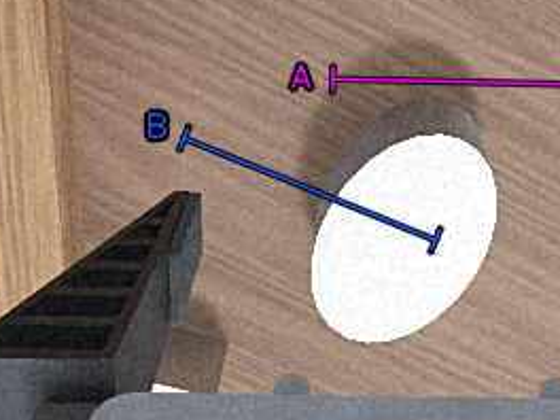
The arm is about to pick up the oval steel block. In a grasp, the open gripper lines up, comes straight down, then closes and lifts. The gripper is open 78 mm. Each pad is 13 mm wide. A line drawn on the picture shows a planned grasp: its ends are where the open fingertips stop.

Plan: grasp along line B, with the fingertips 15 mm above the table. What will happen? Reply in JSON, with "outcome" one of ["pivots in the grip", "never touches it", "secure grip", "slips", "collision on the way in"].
{"outcome": "collision on the way in"}
